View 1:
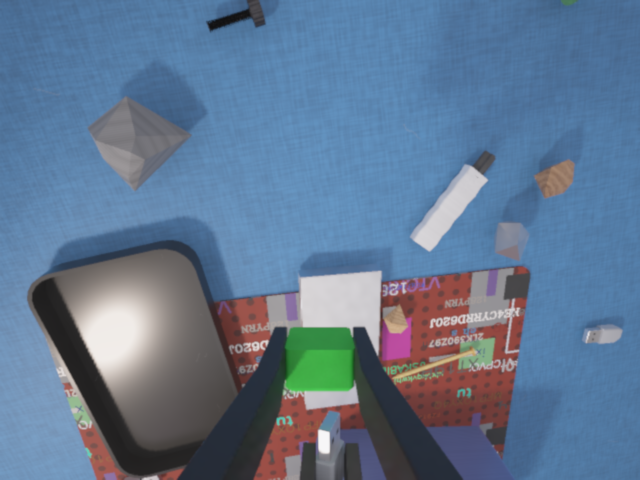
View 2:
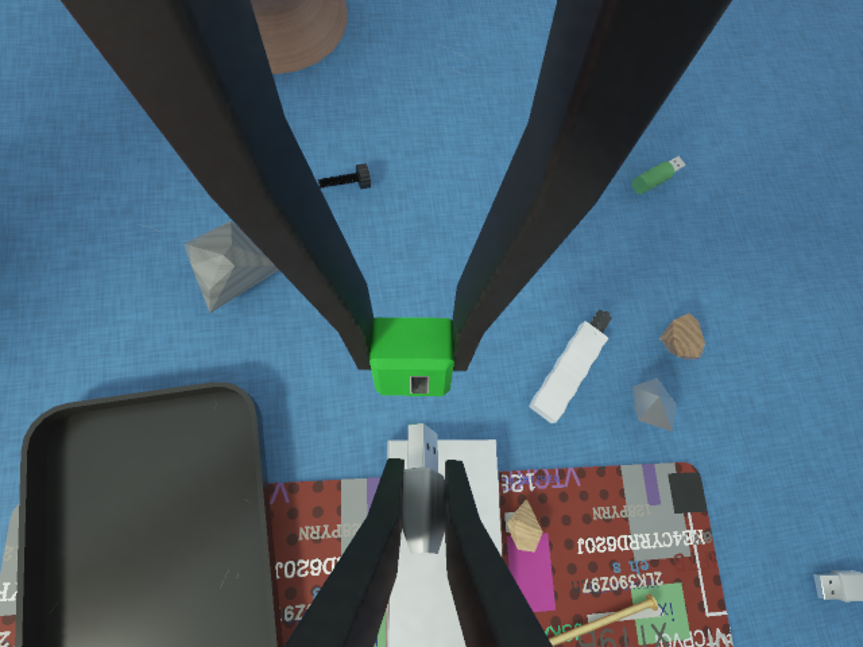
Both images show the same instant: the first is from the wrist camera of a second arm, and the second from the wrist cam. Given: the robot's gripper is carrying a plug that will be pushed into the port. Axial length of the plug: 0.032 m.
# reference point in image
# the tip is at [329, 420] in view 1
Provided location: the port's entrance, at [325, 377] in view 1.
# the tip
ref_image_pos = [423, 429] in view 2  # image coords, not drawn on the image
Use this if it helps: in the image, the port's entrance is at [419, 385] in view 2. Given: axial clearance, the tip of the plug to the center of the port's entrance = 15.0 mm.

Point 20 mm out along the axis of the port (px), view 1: [325, 427]
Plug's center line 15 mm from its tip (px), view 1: [330, 456]
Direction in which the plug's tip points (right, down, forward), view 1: [-0.02, -0.99, -0.15]
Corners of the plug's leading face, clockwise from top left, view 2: [407, 424], [423, 422], [437, 433], [423, 435]
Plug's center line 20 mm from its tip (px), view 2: [424, 503]
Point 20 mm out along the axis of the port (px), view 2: [418, 450]
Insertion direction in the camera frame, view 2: [0.00, -0.86, 0.51]
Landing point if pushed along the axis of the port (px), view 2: [423, 380]
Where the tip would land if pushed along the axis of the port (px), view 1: [329, 381]

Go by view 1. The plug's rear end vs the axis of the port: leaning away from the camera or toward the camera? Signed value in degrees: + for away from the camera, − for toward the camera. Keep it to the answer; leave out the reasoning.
4

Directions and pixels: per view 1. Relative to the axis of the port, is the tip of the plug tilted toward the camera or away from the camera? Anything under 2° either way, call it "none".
Toward

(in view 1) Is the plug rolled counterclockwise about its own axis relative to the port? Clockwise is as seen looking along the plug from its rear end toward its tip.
Yes

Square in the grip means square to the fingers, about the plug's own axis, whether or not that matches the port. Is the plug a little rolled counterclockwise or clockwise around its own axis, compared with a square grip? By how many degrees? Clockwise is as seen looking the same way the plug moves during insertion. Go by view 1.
21° counterclockwise

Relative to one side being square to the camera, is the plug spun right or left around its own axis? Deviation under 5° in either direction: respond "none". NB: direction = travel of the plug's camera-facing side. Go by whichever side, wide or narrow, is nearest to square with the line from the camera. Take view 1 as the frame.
Left

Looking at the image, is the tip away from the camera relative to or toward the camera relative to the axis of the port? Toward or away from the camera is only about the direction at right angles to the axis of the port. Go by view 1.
Toward

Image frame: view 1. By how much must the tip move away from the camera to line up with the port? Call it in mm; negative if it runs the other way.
3.6

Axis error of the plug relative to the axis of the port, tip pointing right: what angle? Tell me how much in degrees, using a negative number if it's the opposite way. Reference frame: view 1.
-1

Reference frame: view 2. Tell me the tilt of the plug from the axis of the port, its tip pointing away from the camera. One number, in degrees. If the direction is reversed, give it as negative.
-4

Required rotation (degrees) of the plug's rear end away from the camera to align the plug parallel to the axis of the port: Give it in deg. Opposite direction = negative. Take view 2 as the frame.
-4
